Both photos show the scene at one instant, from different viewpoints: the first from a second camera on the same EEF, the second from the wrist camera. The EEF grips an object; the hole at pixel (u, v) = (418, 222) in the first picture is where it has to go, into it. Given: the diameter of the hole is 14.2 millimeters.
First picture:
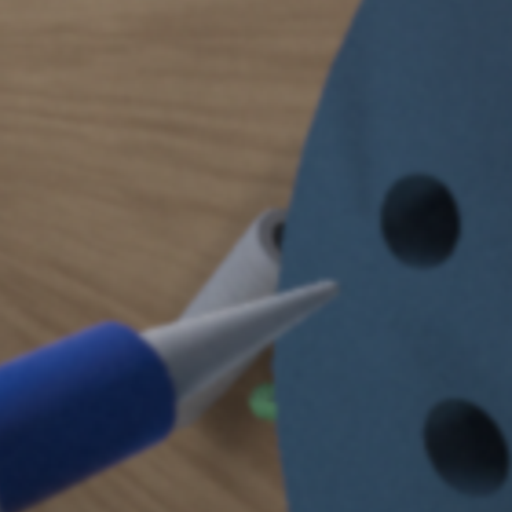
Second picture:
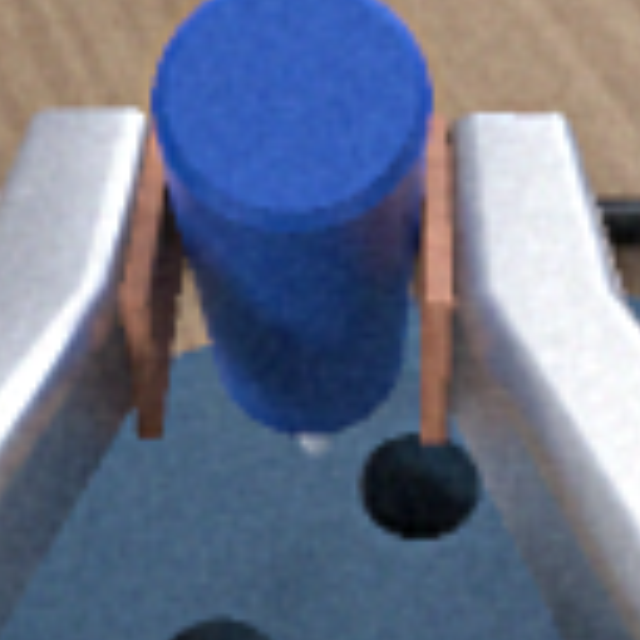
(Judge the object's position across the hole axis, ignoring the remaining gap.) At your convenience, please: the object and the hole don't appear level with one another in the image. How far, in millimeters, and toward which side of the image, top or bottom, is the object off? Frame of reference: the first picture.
Toward the bottom, 7.9 mm
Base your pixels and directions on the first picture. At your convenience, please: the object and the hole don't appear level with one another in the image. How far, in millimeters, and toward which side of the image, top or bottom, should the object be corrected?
Toward the top, 7.9 mm
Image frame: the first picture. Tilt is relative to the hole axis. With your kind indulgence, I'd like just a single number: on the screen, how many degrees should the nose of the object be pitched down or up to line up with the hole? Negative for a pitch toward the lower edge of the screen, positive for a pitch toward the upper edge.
-11°
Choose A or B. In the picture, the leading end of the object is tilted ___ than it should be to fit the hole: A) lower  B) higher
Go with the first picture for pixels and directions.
B
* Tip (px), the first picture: (332, 288)
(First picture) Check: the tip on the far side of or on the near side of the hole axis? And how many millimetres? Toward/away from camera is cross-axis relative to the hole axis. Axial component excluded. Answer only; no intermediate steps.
8.6 mm to the far side
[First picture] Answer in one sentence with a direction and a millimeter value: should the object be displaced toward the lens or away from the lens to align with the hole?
It should be displaced 8.6 mm toward the lens.
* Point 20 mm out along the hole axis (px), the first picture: (301, 238)
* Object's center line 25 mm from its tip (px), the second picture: (312, 391)
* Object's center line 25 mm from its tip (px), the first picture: (219, 341)
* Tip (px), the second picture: (316, 445)
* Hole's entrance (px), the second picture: (419, 485)
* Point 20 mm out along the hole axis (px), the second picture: (423, 401)
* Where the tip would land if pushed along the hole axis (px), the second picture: (319, 482)
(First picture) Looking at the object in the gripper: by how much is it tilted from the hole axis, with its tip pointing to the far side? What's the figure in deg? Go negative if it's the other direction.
+12
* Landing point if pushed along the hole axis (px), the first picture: (381, 281)
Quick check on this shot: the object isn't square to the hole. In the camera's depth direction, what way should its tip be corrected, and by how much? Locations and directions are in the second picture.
Toward the camera, 16°
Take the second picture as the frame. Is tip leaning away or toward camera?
away
